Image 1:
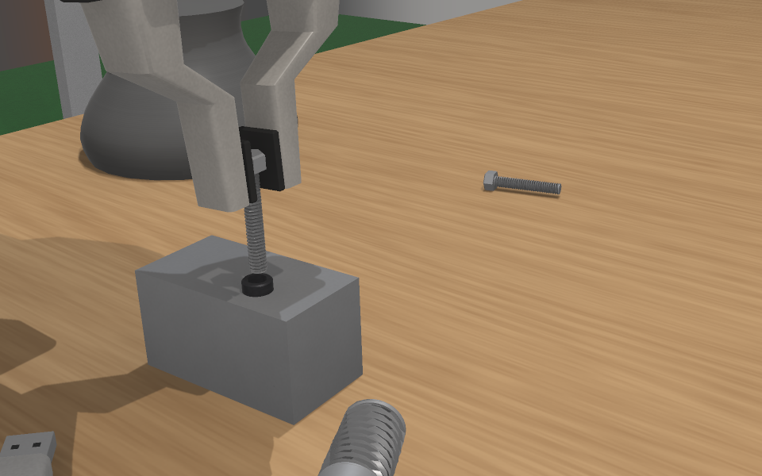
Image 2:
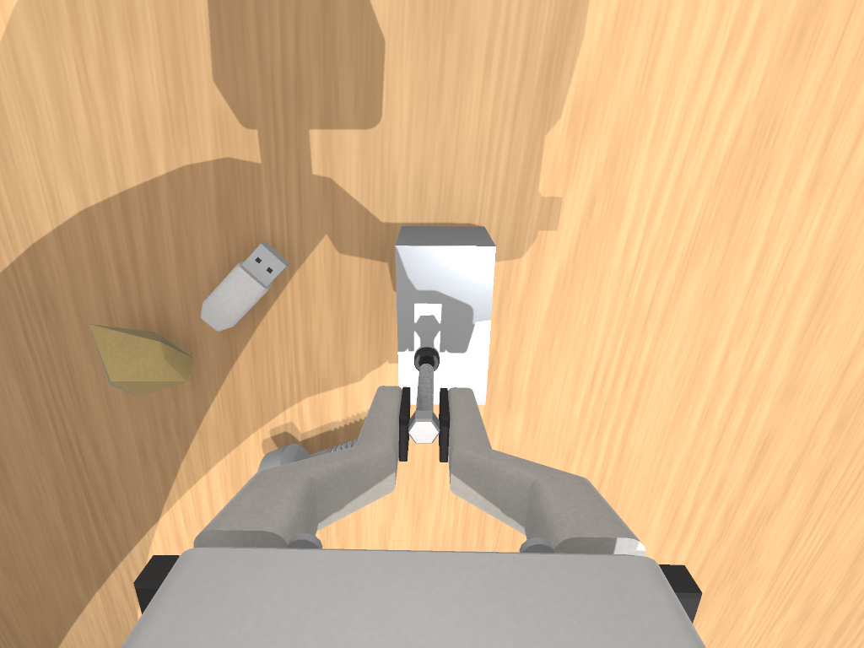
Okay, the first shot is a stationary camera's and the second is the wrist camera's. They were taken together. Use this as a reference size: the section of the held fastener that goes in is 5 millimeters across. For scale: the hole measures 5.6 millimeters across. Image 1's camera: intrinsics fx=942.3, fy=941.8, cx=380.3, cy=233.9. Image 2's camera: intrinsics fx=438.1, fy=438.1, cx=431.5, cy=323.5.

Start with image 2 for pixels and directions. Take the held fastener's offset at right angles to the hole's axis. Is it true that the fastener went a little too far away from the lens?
Yes
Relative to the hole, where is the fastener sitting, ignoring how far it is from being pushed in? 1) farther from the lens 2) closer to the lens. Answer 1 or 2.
1
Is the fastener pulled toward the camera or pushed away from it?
pushed
